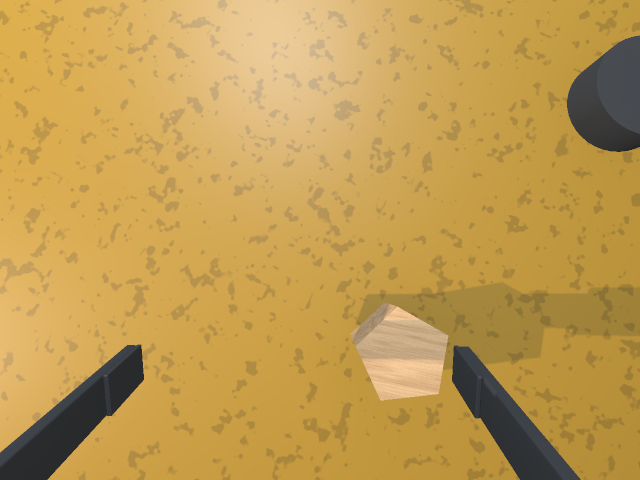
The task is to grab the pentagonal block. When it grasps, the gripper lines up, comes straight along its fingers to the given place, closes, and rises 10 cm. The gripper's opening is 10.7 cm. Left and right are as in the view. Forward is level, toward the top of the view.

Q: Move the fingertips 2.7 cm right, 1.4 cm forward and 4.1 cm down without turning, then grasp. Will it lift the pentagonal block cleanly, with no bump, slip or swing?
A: Yes

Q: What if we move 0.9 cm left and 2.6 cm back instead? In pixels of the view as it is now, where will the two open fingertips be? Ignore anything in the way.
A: [112, 441] and [427, 443]
